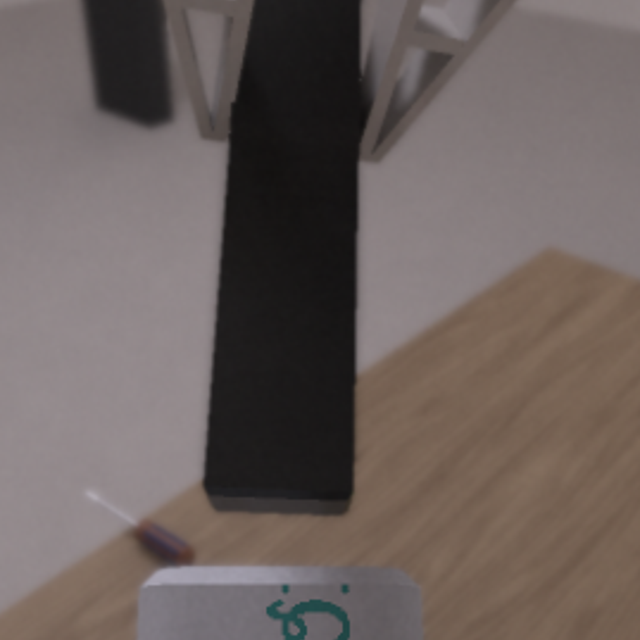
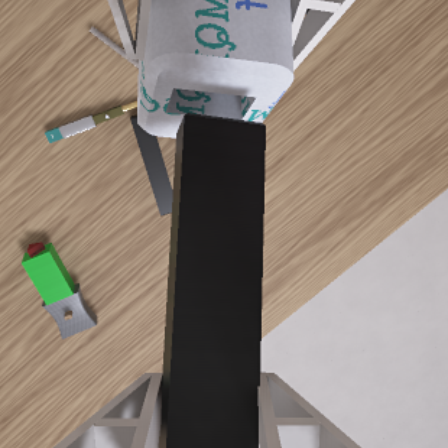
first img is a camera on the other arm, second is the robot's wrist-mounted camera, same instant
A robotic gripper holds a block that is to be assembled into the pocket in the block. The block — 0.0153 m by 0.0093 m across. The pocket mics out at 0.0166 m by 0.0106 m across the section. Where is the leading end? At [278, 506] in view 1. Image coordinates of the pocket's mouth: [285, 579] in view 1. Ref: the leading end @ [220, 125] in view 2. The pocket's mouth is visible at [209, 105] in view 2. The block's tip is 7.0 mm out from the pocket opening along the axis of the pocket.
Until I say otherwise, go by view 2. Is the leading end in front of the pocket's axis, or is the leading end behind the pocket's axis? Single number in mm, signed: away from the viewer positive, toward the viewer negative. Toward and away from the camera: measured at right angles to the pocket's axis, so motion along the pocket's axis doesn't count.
-5.5
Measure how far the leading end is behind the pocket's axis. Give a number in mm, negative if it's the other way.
-5.5
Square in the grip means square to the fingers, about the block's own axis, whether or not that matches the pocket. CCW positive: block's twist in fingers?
-13°
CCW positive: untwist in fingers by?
+13°
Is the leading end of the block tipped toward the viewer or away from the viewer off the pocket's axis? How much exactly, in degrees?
Toward, 2°
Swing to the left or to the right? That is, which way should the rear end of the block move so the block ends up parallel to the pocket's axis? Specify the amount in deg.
Right, 3°
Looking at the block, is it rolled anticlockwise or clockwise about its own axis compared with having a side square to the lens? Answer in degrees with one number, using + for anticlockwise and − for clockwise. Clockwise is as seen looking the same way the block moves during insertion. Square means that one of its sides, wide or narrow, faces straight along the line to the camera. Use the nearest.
-13
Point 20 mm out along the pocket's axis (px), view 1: [286, 403]
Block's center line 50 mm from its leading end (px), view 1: [296, 110]
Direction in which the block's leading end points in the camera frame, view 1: [-0.04, 0.94, -0.34]
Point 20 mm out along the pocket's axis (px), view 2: [210, 199]
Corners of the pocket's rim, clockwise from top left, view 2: [173, 88], [256, 97], [241, 120], [165, 112]
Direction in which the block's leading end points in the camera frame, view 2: [0.04, -0.98, 0.20]
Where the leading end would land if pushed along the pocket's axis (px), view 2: [219, 92]
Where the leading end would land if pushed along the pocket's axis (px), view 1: [278, 574]
